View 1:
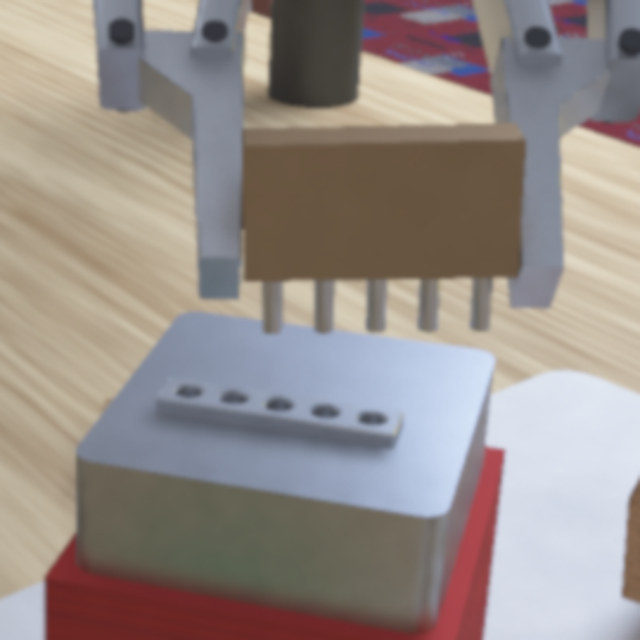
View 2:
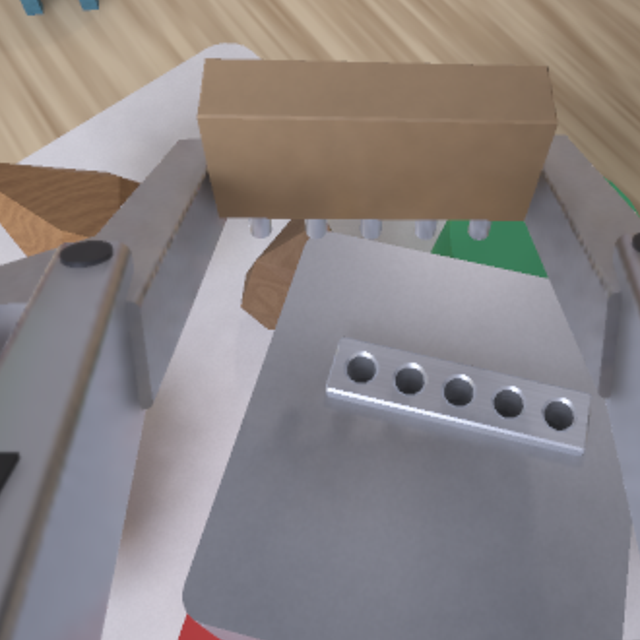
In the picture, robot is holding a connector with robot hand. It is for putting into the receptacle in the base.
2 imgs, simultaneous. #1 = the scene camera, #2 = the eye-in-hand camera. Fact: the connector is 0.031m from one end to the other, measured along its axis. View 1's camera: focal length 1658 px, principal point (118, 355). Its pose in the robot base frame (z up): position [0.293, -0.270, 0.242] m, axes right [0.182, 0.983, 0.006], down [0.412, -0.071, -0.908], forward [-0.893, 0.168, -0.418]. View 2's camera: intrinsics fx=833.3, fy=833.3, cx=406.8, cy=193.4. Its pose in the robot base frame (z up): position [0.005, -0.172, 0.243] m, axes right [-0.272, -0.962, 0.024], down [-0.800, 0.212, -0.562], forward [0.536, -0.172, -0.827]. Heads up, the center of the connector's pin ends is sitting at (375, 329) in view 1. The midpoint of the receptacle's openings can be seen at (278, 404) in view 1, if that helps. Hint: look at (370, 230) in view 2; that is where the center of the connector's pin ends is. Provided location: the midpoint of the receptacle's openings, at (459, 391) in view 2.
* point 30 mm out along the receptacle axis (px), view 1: (287, 239)
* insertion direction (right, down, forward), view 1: [-0.01, 0.91, 0.42]
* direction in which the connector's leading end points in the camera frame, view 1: [0.04, 0.91, 0.41]
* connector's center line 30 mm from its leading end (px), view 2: (379, 97)
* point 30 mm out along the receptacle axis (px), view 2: (476, 305)
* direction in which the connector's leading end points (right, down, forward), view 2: [-0.07, 0.56, 0.83]
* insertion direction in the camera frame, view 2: [-0.02, 0.56, 0.83]
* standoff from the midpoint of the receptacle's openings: 22 mm
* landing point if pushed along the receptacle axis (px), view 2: (372, 298)
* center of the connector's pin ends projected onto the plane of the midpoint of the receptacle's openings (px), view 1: (366, 452)
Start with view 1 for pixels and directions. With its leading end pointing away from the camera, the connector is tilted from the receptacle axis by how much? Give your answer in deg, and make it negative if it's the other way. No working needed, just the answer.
0
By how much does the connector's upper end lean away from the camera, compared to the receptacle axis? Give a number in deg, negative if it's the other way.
0
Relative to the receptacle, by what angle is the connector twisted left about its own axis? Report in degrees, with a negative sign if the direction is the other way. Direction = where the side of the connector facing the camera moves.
-15
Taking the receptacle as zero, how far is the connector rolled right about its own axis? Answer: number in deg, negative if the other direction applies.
15
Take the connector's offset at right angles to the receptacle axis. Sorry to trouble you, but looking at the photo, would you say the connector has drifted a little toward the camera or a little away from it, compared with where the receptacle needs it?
toward
